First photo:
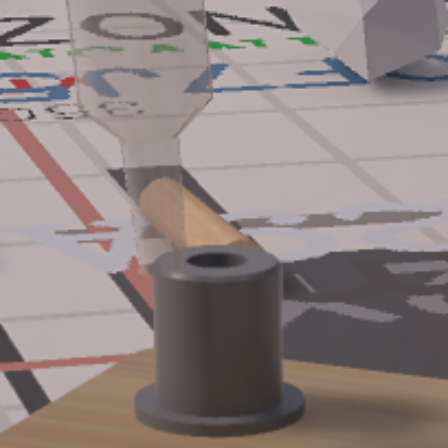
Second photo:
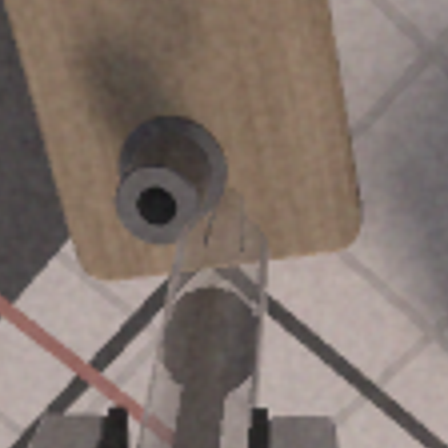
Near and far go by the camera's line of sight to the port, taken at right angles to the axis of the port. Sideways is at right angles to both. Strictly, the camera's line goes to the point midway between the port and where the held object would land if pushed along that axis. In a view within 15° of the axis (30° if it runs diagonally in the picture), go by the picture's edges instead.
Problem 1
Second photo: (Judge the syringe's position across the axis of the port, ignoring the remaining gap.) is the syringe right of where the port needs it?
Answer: yes

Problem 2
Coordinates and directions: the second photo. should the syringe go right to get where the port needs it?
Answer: no

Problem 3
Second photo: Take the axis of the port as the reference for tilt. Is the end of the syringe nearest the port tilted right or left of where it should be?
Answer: left

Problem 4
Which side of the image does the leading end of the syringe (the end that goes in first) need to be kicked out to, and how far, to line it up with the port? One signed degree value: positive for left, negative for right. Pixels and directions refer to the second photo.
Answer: -5°

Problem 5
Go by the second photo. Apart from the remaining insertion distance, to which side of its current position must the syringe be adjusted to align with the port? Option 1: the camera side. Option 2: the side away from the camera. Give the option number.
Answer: 2

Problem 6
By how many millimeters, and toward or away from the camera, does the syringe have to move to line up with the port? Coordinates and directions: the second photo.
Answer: 5 mm away from the camera.
